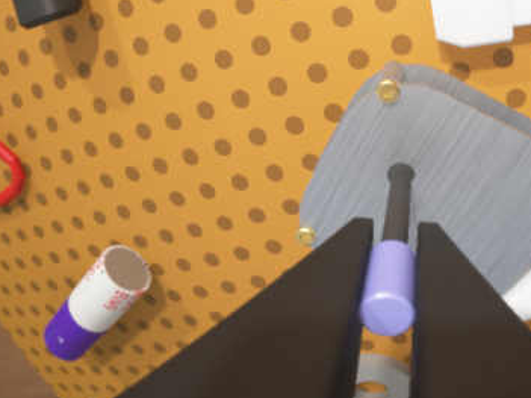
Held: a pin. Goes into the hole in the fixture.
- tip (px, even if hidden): (400, 184)
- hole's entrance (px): (401, 175)
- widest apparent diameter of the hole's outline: 28 px
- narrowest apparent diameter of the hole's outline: 25 px
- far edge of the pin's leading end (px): (399, 192)
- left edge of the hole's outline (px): (387, 173)
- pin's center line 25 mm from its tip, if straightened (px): (394, 244)
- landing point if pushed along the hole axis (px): (400, 184)
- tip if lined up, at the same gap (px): (400, 176)

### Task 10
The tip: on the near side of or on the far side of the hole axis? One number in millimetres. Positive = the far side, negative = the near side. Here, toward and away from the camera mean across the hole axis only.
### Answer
2.4

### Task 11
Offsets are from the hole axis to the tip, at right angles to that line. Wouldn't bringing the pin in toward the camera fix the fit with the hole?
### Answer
Yes

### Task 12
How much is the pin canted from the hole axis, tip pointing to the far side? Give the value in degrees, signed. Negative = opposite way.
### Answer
6.0
